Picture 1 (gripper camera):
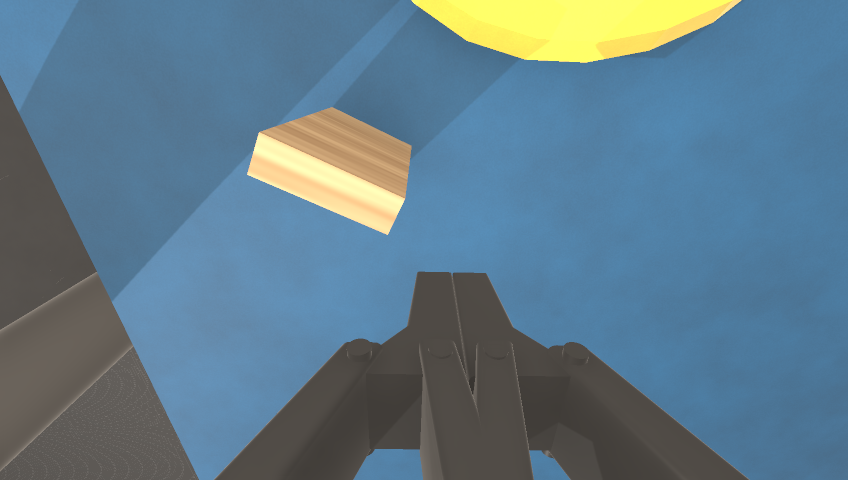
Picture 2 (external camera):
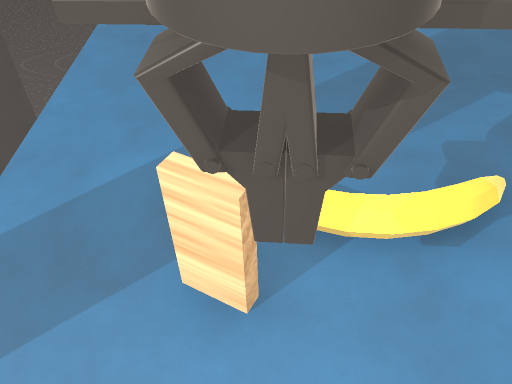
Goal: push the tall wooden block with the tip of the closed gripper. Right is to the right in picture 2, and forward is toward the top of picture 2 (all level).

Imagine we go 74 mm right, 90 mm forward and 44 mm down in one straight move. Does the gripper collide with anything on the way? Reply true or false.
false
